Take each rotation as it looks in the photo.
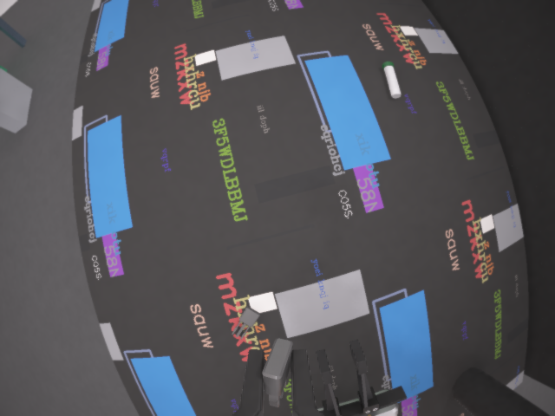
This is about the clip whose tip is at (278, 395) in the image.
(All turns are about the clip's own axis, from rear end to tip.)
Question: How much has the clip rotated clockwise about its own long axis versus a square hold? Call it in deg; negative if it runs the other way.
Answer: +17
